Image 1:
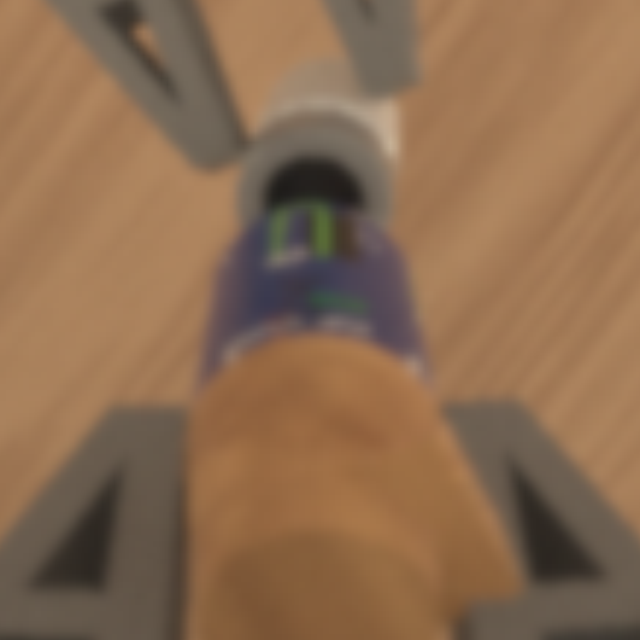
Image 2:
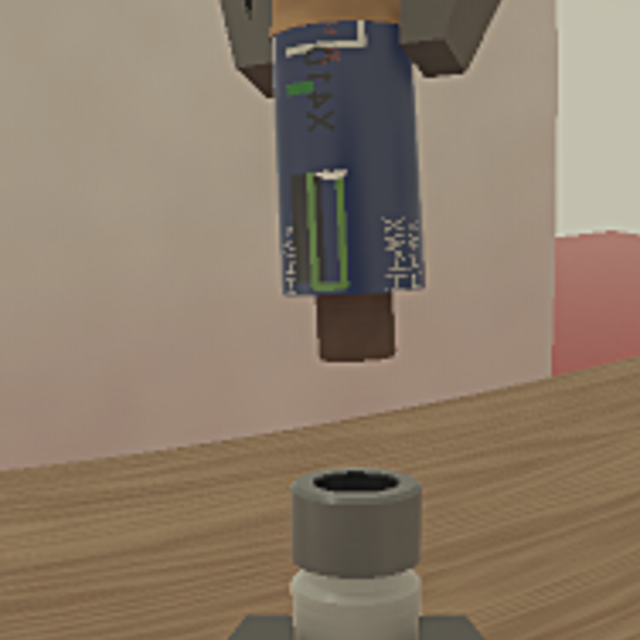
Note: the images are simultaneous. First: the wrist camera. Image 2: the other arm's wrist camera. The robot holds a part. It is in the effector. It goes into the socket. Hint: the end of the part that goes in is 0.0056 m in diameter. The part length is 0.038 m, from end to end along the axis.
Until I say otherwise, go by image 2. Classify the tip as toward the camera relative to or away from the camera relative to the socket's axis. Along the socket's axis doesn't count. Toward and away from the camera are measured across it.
away

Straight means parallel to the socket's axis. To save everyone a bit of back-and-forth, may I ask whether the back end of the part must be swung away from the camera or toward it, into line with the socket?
Toward

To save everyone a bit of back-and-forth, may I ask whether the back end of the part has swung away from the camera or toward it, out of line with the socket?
Away

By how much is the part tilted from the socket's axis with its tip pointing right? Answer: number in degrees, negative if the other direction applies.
+3
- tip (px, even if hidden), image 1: (312, 268)
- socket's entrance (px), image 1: (313, 203)
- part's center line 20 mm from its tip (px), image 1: (314, 414)
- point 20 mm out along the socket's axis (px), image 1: (290, 317)
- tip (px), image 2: (357, 358)
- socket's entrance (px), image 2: (356, 481)
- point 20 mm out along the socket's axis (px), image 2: (356, 208)
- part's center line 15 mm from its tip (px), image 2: (347, 153)
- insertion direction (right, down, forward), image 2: [0.00, 0.99, -0.12]
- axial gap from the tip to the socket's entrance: 9.1 mm
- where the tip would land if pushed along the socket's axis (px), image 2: (357, 477)
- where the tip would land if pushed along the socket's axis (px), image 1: (320, 220)

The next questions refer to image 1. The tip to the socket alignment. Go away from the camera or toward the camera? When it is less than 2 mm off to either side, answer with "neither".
neither

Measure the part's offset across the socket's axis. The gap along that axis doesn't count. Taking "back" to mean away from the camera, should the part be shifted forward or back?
forward
